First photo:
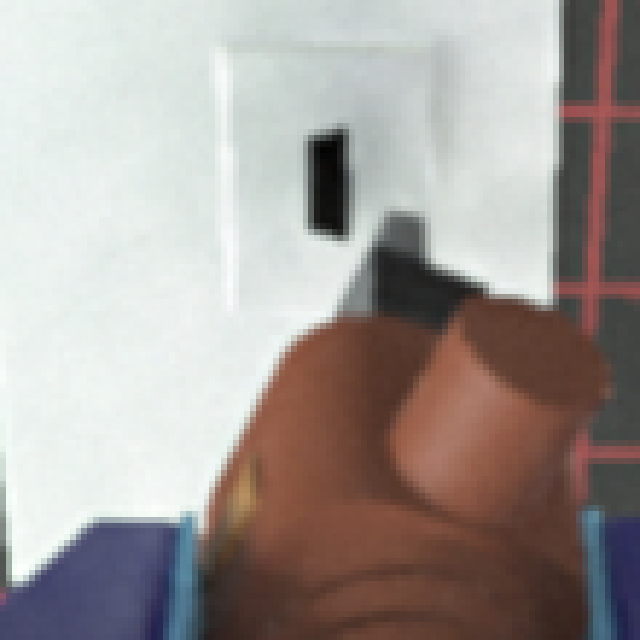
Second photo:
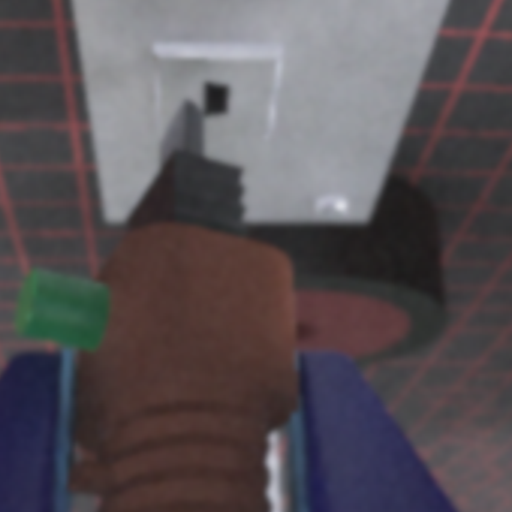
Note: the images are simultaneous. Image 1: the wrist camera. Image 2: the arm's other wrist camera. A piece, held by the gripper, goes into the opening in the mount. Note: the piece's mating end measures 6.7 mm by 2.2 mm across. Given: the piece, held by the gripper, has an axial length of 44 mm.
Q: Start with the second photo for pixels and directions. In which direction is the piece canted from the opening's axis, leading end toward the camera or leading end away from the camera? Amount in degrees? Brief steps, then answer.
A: If it were straight, the piece would be seen about 61° from end-on
It's seen about 49° from end-on
Its tail end leans 61 - 49 = 12° toward the camera, so its leading end points away from the camera
Answer: 12 degrees away

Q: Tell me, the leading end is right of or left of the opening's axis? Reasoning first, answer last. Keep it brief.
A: Leading end at (182, 114), opening at (216, 99)
Gap along the axis ≈ 2.8 mm
Pushed straight in, it lands at (182, 89)
Its miss has a component of 33.4 px left
Scale that way ≈ 10.21 px/mm
Offset = 33.4 / 10.21 = 3.3 mm
Answer: Left

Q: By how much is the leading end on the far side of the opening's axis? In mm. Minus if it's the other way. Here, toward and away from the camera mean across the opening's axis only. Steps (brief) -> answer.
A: The second photo: leading end at (182, 114), opening at (216, 99)
The first photo: leading end at (386, 238), opening at (327, 185)
Let g be the gap along the axis, d the offset away from the second photo's camera, and s the offset to the right in the second photo
s ≈ -3.3 mm
In the second photo it looks 1.3 mm out along the axis: 0.87 g + 0.5 d + 0.01 s = 1.3
In the first photo it looks 2.8 mm out along the axis: 0.39 g - 0.92 d + 0.08 s = 2.8
Solving: g = 2.8 mm, d = -2.2 mm
Answer: -2.2

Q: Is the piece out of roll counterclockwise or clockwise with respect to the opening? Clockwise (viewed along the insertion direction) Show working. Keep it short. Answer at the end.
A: Across its leading end, its midline runs from (175, 112) to (190, 116)
Matched to the opening, that would run from (174, 114) to (190, 114)
So it's rolled about 24° clockwise
Answer: Clockwise
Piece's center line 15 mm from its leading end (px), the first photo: (385, 411)
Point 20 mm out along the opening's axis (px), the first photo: (318, 345)
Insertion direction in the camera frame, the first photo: [0.00, -0.46, 0.89]
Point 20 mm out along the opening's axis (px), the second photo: (218, 290)
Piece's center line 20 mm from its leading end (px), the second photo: (183, 292)
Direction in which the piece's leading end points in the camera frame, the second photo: [0.00, -0.84, 0.54]
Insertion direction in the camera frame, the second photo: [0.00, -0.93, 0.36]
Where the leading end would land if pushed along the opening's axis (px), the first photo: (386, 218)
